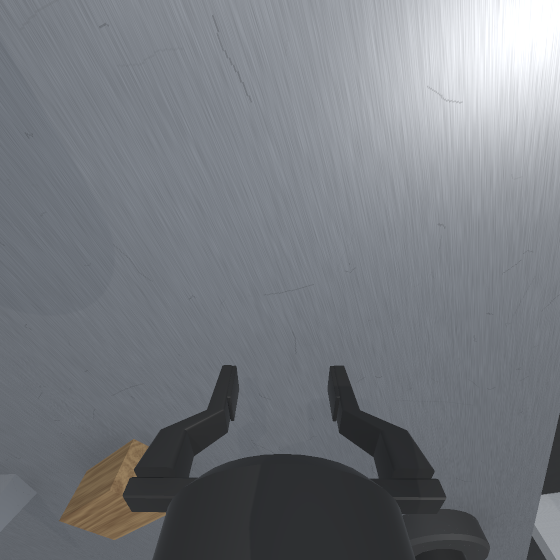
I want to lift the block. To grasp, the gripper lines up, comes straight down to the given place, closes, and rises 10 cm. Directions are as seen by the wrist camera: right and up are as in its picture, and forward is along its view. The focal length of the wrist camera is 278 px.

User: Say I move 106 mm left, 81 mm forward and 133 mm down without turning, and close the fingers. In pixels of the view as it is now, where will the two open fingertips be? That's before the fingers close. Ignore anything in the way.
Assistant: [117, 510] and [173, 510]

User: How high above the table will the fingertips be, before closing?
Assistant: 16 mm

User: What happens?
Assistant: A finger hits the block on the way in.
